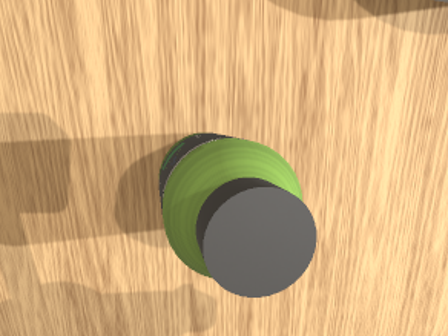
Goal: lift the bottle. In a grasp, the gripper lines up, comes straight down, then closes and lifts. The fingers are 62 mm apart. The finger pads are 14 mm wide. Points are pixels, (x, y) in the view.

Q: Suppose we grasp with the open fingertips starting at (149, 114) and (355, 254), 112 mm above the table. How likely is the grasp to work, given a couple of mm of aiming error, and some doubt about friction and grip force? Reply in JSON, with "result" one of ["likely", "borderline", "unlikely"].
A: {"result": "borderline"}
